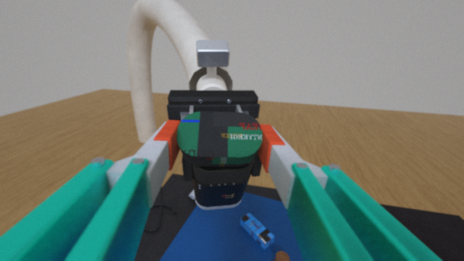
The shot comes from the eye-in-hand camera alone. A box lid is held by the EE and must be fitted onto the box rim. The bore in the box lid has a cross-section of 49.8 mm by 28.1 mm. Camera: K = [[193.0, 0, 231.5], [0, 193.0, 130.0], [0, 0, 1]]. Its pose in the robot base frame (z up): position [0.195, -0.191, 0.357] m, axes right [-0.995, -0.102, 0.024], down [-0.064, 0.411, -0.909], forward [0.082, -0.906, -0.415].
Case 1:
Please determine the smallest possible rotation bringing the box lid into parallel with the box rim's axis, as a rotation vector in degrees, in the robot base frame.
[11, 0, 2]
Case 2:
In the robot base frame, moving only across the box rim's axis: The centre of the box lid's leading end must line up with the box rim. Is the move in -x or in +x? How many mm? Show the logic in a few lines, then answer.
Move right ≈ 3.7 mm, along [-0.99, -0.09, -0.09]
Move away from the camera ≈ 0.0 mm, along [0.05, -0.90, 0.43]
x: 3.7 × -0.99 + 0.0 × 0.05 = -3.7 mm
So: -x, 3.7 mm
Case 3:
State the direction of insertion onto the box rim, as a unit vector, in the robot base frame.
[0.12, -0.43, -0.90]
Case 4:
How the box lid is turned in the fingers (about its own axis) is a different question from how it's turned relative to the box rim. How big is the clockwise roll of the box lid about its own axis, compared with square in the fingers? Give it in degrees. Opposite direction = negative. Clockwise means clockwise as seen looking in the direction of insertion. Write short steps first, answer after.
Across its leading end, its midline runs from [181, 144] to [257, 145]
Square in the fingers, that would run from [181, 143] to [257, 145]
So it's rolled about 0°
So: 0
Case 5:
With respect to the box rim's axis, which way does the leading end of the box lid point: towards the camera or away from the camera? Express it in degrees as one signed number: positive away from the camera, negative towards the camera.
11
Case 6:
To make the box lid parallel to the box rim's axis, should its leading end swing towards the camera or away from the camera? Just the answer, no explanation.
towards
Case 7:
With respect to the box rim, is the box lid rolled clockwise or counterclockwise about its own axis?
clockwise
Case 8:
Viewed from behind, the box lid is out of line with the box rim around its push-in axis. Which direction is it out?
Clockwise
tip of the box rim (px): [223, 155]
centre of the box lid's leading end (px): [220, 144]
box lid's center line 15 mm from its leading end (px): [220, 134]
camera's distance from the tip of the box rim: 15.1 cm
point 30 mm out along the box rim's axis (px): [226, 131]
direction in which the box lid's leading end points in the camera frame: [-0.06, 0.48, 0.87]
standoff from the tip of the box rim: 14.6 mm
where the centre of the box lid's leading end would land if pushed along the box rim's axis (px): [219, 155]
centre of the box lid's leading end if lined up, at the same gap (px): [225, 145]
